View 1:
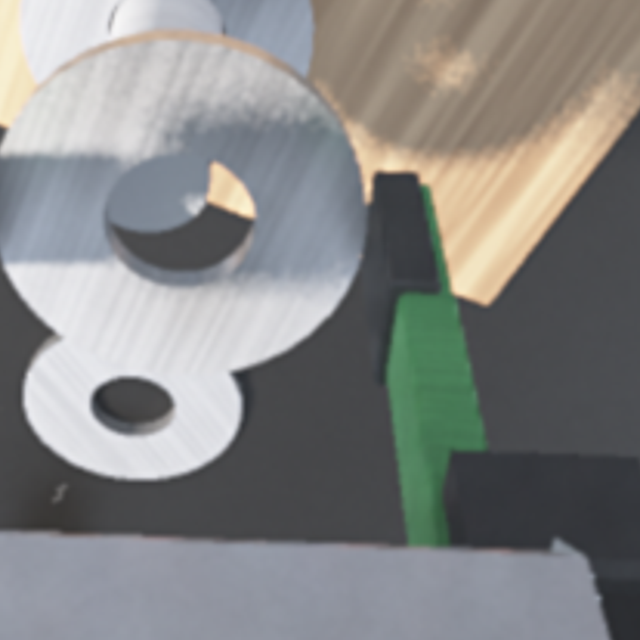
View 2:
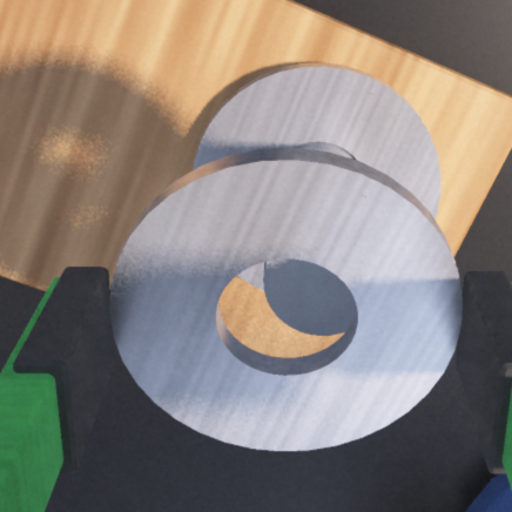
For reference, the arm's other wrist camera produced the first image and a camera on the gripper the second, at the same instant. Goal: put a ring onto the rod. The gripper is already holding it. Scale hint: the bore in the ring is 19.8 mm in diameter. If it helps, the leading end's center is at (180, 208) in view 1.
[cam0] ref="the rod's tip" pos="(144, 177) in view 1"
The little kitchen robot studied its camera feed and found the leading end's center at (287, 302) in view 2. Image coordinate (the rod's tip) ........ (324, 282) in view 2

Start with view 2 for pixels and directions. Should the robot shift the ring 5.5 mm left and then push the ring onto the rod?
No. That move goes the wrong way. Swing the ring's back end 7.5° towards the camera, pivoting on its leading end. Shift the ring 5.5 mm right. Then push it straight on.

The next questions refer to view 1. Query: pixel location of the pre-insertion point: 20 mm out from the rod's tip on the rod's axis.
(130, 268)

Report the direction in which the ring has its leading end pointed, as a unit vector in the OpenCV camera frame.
[0.01, -0.54, 0.84]

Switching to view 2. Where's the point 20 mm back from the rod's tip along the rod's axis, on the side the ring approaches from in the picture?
(329, 349)

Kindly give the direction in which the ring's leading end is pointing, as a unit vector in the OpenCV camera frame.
[-0.03, -0.47, 0.88]

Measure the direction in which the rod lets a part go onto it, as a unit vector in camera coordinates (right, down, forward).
[-0.04, -0.35, 0.94]

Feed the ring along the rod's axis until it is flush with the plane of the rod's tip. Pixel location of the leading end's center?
(288, 281)

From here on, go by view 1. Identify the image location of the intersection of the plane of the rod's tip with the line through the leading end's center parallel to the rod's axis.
(184, 179)

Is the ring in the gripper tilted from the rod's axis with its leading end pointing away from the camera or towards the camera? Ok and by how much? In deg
7.5° away

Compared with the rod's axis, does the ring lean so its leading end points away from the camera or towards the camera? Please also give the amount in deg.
7.5° away
